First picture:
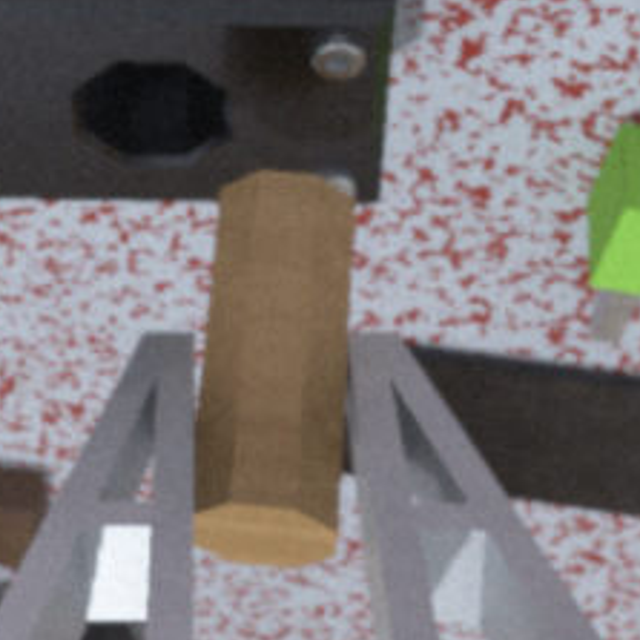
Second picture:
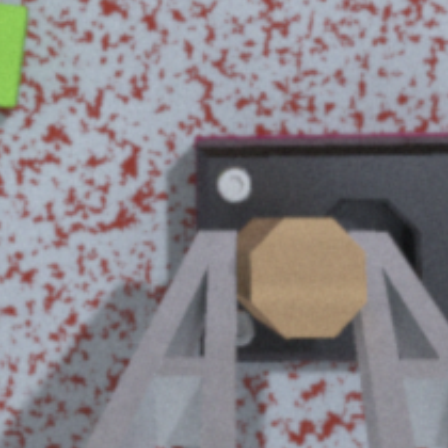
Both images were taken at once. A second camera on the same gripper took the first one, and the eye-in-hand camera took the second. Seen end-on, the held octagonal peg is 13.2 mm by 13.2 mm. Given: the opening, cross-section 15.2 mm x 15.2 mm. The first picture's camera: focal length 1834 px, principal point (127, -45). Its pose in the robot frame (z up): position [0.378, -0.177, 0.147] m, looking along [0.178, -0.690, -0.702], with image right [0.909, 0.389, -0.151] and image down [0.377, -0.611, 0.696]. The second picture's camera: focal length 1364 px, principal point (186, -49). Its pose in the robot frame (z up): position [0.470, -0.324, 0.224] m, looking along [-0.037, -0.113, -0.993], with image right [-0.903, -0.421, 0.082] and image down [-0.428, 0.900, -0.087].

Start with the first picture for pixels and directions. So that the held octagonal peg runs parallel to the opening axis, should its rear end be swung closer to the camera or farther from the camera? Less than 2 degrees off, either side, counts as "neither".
Closer
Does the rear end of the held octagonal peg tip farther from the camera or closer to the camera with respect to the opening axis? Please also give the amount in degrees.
Farther, 6 degrees
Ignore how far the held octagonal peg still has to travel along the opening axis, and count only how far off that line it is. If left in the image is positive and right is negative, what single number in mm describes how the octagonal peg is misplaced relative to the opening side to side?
-13.9 mm
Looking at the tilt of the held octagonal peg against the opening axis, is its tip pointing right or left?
Right
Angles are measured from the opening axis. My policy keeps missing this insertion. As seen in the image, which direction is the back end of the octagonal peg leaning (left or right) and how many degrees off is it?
Left, 4 degrees
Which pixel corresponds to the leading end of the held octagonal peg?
(287, 209)
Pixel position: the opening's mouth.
(152, 115)
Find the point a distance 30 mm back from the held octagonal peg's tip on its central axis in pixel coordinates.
(263, 498)
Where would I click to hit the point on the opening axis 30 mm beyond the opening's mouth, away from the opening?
(137, 363)
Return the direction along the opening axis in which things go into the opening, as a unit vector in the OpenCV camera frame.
[0.05, -0.70, 0.71]
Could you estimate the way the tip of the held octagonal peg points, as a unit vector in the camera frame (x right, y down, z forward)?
[0.12, -0.77, 0.63]
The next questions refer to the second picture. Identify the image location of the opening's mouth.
(364, 256)
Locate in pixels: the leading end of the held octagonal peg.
(273, 267)
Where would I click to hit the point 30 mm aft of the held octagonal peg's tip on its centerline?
(304, 276)
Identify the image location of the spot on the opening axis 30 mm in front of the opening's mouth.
(392, 288)
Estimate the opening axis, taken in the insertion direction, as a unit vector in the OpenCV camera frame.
[0.02, 0.09, 1.00]
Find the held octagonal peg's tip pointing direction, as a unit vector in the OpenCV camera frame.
[-0.06, 0.19, 0.98]
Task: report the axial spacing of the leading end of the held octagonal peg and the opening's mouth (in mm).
11.7 mm
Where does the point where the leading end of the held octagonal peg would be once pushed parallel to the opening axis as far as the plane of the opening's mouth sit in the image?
(269, 255)
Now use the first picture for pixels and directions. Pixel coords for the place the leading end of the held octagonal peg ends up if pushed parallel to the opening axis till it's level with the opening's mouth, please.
(286, 118)
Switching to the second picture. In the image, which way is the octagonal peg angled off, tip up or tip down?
Tip down
